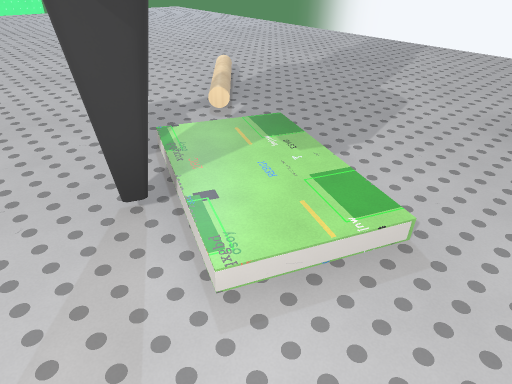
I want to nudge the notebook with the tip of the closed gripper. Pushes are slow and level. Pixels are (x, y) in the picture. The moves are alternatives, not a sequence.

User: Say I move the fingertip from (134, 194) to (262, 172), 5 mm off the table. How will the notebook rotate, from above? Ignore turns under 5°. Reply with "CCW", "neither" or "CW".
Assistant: neither

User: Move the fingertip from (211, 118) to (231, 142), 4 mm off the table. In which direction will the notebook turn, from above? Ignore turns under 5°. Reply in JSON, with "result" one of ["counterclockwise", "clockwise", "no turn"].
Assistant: {"result": "no turn"}

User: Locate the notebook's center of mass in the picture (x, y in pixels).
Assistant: (259, 172)

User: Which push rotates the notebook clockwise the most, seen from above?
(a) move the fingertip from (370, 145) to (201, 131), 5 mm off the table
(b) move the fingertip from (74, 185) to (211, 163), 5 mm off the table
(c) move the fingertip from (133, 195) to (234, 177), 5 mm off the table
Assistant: (b)

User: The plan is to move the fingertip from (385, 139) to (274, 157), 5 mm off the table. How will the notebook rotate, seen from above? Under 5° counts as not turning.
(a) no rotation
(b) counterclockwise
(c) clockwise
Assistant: b

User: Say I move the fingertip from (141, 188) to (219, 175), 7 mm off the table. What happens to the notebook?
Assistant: It slides along with almost no turn.

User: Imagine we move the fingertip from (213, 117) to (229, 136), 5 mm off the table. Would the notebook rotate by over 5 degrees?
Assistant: No

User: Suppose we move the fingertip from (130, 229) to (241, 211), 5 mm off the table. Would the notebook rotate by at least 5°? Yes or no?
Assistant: Yes

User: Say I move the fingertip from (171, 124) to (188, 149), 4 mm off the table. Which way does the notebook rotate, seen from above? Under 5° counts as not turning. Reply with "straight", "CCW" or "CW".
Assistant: CCW

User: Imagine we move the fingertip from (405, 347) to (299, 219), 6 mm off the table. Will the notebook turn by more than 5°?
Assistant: No
